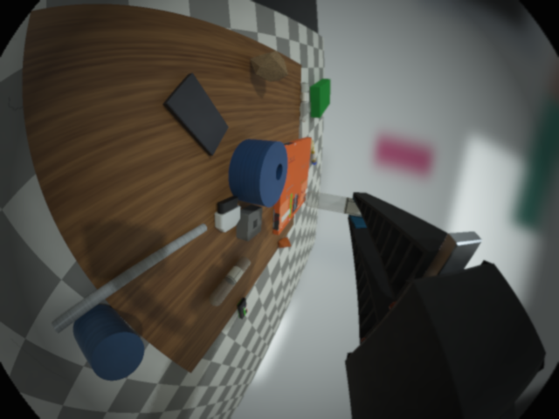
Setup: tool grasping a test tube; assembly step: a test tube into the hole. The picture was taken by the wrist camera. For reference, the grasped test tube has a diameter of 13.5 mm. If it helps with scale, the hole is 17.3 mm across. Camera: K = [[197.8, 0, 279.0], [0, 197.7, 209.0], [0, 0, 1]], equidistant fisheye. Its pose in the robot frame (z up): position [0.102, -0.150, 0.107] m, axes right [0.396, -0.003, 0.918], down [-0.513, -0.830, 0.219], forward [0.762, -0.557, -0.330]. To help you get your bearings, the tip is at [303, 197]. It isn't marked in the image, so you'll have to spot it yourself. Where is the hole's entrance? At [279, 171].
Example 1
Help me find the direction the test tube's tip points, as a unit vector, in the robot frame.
[-0.04, -0.02, -1.00]
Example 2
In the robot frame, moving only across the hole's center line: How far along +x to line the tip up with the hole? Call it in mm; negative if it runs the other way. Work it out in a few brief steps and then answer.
Move down in the image ≈ -19.3 mm, along [-0.47, -0.88, 0.00]
Move farther from the camera ≈ 24.6 mm, along [0.88, -0.47, 0.00]
x: -19.3 × -0.47 + 24.6 × 0.88 = 30.7 mm
Final answer: 30.7
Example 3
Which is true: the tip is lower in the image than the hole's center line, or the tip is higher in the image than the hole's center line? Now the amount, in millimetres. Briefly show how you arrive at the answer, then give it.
Tip at [303, 197], hole at [279, 171]
Gap along the axis ≈ 35.9 mm
Pushed straight in, it lands at [265, 189]
Its miss has a component of 20.0 px down in the image
Scale that way ≈ 1.04 px/mm
Offset = 20.0 / 1.04 = 19.2 mm
Final answer: 19.2 mm lower
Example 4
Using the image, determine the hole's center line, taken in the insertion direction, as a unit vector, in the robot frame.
[0.00, 0.00, -1.00]
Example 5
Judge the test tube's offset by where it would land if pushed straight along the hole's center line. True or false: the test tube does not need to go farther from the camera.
False
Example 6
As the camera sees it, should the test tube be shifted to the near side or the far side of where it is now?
the far side
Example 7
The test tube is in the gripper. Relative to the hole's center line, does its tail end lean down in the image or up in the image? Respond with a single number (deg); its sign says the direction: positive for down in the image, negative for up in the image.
-2
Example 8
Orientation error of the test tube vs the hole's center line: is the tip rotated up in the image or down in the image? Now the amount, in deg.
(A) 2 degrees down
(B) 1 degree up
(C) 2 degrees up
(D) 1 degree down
A
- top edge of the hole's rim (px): [280, 163]
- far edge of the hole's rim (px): [282, 172]
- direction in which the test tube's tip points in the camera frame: [-0.93, -0.18, 0.31]
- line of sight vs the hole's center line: 68 degrees
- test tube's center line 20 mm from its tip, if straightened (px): [326, 202]
